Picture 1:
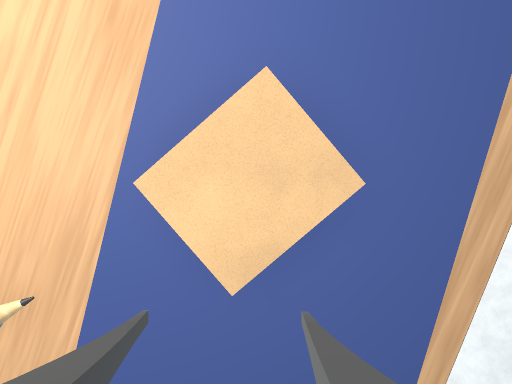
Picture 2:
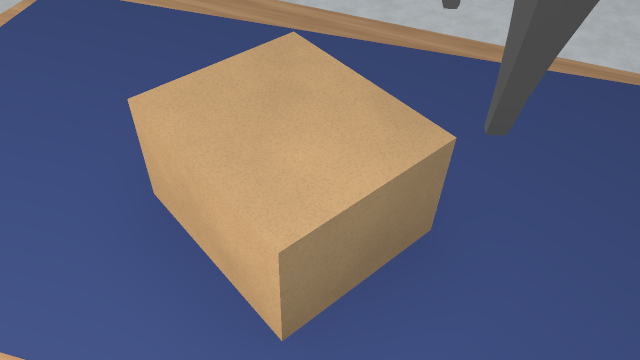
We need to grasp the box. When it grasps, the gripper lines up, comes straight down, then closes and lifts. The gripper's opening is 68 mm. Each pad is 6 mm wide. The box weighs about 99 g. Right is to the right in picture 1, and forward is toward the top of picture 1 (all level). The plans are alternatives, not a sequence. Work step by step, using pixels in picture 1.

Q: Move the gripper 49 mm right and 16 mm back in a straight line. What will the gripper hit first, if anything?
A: Path of the gripper's tip: (224, 316) to (334, 351)
Height above the table: 85 mm to 85 mm
Nothing is in the way.
Answer: Nothing

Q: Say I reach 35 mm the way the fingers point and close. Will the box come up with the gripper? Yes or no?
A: Open fingertips: (169, 288) and (293, 289)
Their height above the table: 50 mm
Way in: clear.
The fingers overlap it by 3 mm from their tips.
They meet a corner or a slope.
That's too steep for friction to hold.
Answer: No
